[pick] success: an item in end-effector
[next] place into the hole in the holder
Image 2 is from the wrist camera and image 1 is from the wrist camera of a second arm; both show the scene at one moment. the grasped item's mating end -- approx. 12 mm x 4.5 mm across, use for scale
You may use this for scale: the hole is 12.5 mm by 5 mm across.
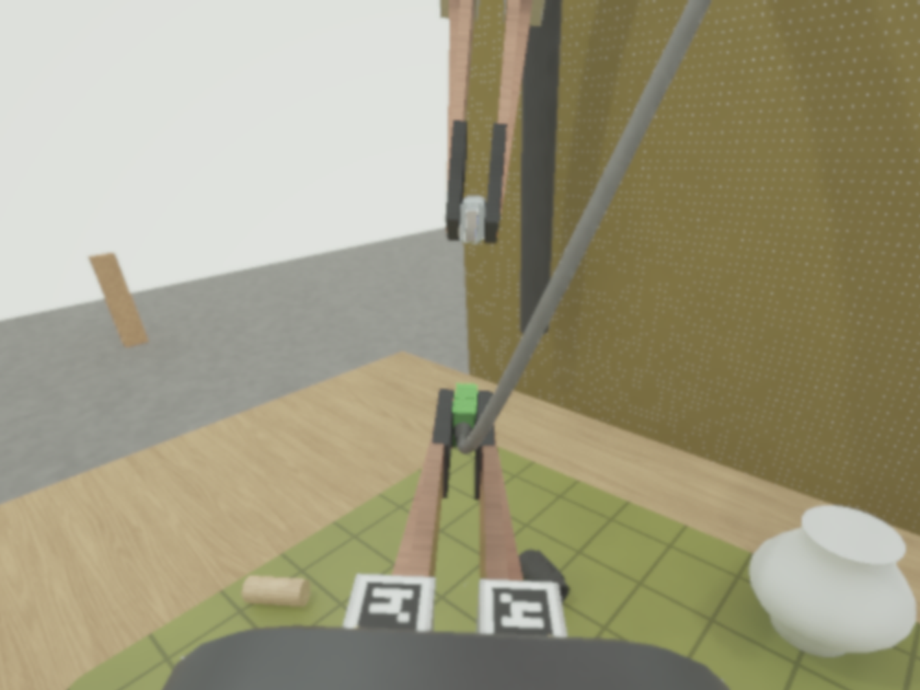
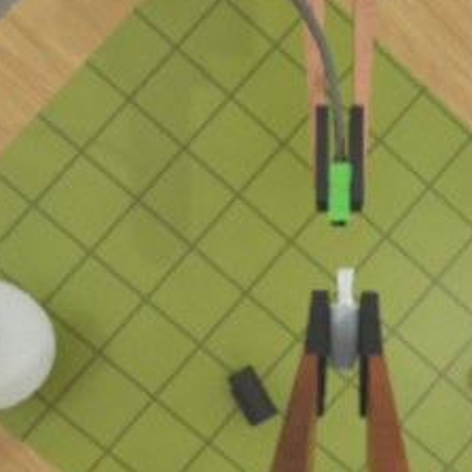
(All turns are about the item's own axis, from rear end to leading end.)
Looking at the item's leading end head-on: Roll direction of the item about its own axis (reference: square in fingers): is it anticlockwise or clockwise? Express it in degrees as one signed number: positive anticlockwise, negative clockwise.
0
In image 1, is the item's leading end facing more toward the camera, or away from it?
toward
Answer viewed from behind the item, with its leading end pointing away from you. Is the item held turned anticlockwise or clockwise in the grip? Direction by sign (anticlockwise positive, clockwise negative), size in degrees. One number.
0
